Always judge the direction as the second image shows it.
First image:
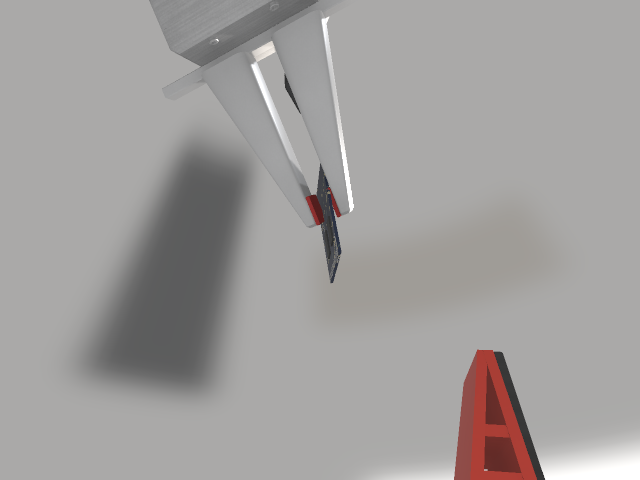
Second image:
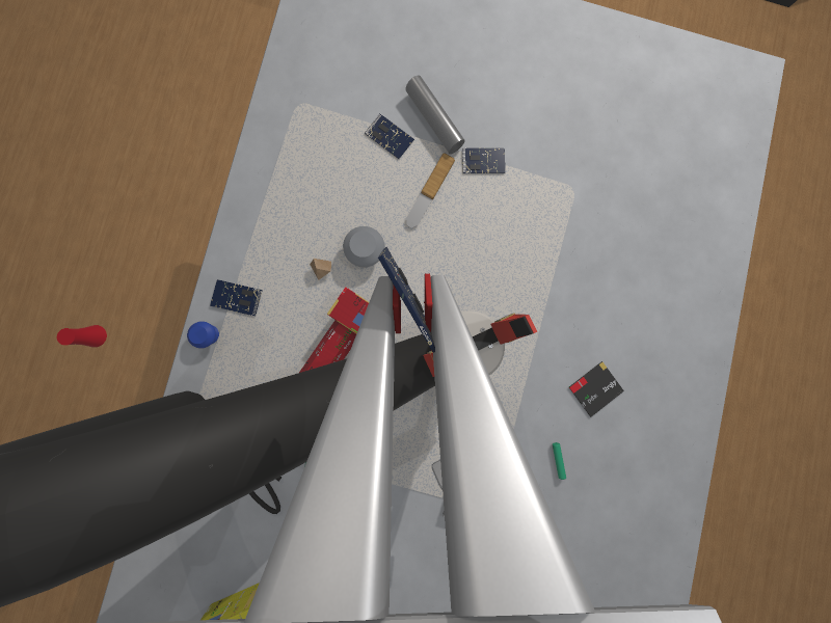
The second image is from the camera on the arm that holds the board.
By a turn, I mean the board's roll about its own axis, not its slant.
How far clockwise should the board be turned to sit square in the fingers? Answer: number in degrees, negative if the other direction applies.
+27.8

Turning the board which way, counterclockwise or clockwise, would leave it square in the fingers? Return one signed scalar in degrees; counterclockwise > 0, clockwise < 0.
-27.8
